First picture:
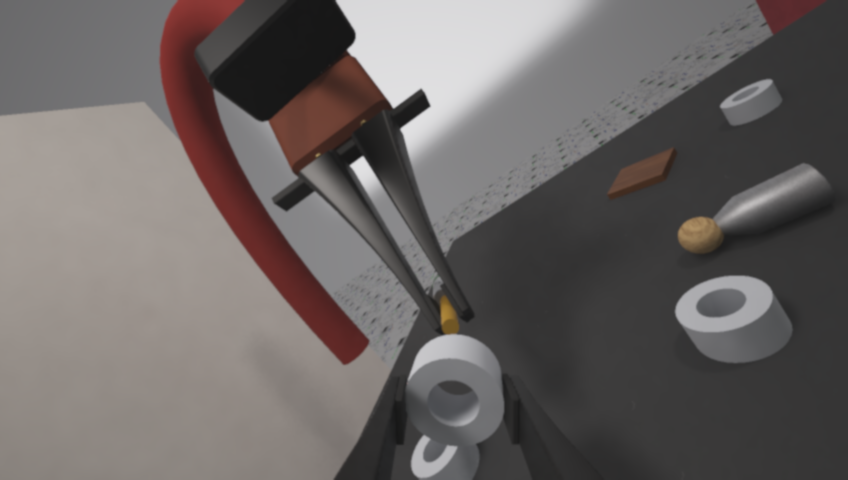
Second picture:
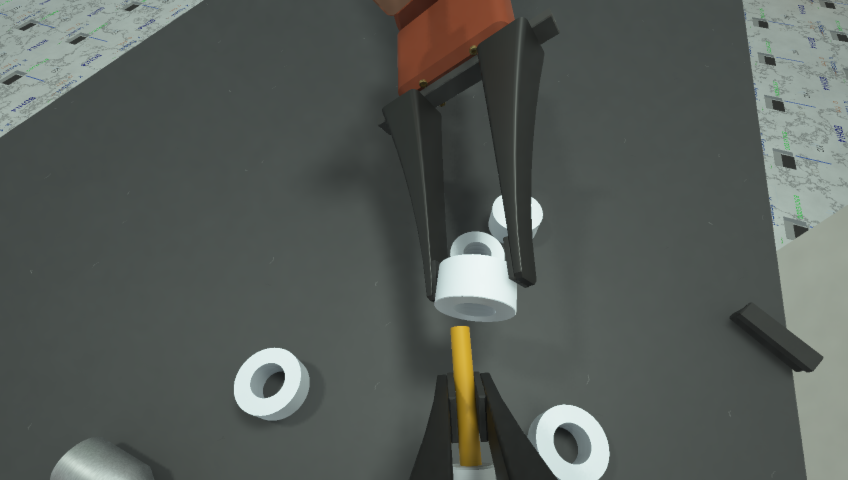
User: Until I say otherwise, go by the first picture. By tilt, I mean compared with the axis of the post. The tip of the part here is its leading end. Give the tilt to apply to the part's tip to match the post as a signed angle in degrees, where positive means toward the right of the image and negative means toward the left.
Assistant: -8°

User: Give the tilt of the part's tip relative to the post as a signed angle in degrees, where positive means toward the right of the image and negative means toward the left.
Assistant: +8°

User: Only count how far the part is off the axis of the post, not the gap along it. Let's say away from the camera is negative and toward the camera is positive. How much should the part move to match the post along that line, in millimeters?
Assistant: +15.7 mm

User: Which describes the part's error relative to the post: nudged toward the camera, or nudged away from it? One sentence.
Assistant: It's nudged away from the camera.

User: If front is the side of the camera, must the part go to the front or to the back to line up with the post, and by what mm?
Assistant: To the front, 15.7 mm.

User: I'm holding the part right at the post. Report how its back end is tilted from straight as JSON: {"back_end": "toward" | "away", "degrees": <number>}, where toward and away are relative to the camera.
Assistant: {"back_end": "away", "degrees": 6}

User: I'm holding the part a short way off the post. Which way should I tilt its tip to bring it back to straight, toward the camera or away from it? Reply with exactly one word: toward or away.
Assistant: away

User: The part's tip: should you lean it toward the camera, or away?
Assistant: away
